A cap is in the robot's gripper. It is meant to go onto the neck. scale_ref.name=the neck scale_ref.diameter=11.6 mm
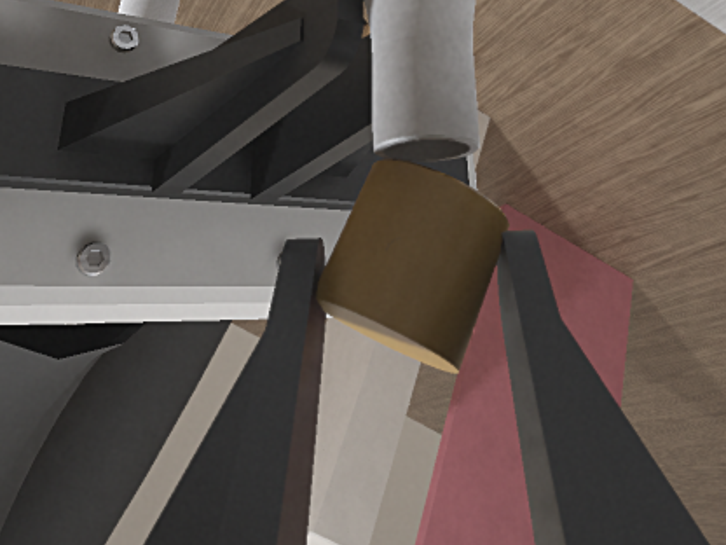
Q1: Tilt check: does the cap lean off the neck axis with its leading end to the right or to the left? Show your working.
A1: Leading end at (440, 195)
10 mm back along its center line: (404, 282)
If it were straight, that would be at (445, 291)
The difference has a component of 39.8 px to the left
At about 9.37 px/mm, that's 39.8 / 9.37 = 4.2 mm
Its back end leans asin(4.2 / 10) = 25° that way, so its leading end points to the right
=> Right
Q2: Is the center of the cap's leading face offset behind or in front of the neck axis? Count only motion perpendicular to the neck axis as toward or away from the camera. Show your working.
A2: Leading end at (440, 195), neck at (426, 150)
Gap along the axis ≈ 3.7 mm
Pushed straight on, it lands at (438, 162)
Its miss has a component of 12.0 px away from the viewer
Scale that way ≈ 2.02 px/mm
Offset = 12.0 / 2.02 = 5.9 mm
=> Behind
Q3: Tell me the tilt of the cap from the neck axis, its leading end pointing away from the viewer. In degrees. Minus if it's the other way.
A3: 7
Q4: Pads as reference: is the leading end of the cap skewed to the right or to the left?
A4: Right
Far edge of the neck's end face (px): (427, 162)
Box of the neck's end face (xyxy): [373, 137, 480, 162]
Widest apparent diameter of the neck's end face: 107 px
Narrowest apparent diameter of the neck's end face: 25 px
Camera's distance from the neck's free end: 8.3 cm
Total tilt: 26 deg
